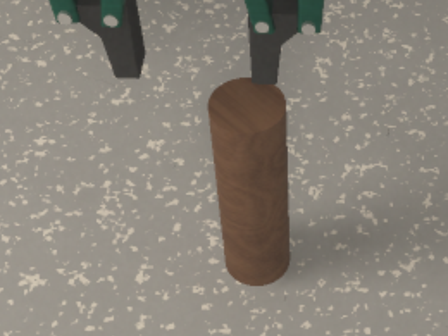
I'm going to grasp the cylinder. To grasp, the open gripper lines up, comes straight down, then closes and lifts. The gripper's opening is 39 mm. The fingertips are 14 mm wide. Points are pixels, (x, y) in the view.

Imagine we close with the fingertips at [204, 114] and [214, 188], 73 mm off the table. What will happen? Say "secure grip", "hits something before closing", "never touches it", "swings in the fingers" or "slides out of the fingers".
slides out of the fingers
